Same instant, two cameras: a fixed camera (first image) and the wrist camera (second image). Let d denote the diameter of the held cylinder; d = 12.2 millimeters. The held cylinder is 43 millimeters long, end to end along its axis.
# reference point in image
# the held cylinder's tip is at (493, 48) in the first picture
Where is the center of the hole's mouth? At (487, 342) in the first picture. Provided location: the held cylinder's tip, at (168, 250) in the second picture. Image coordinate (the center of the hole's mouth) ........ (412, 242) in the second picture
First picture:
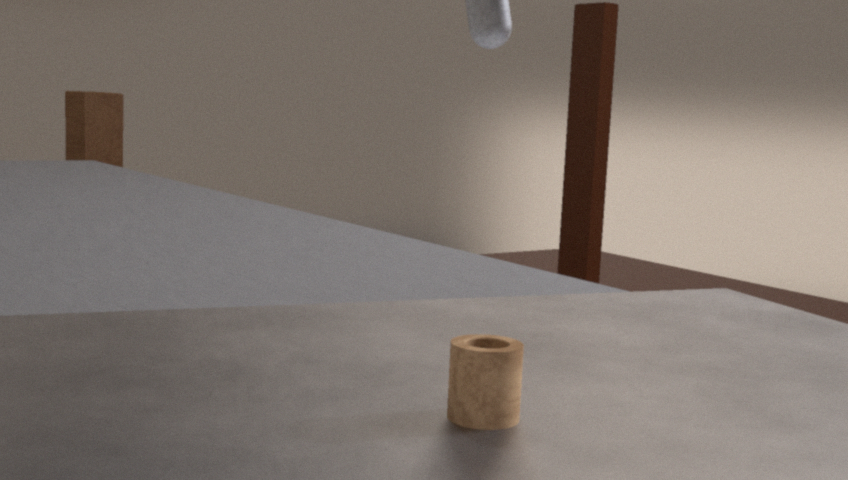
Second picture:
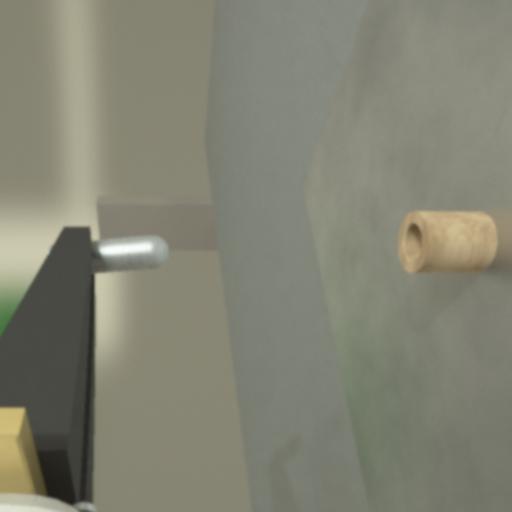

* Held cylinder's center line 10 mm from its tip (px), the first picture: (488, 13)
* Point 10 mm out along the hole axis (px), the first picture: (488, 310)
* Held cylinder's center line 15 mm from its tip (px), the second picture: (128, 254)
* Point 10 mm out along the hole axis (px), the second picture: (384, 242)
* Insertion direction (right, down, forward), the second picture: [1.00, 0.01, 0.02]
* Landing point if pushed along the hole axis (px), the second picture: (408, 252)
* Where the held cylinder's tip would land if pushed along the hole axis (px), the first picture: (477, 344)
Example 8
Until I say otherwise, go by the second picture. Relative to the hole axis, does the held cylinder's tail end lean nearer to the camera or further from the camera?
Further
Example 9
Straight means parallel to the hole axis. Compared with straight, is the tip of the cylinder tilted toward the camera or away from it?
The tip is tilted 10° toward the camera.
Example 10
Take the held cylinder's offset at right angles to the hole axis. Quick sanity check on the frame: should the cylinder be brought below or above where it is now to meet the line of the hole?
Above
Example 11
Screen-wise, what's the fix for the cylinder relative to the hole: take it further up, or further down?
Take it further up on the screen.
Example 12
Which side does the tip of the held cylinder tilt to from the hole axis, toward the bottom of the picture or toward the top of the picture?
Up
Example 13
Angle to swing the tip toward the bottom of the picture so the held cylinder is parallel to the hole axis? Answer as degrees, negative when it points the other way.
+5
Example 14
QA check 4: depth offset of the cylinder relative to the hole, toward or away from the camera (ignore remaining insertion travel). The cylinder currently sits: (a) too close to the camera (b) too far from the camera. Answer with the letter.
b
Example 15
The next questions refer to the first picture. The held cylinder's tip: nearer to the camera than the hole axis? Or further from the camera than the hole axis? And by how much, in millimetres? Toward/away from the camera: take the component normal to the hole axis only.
Nearer, 3.1 mm
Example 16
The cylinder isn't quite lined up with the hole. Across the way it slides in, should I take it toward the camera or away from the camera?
away
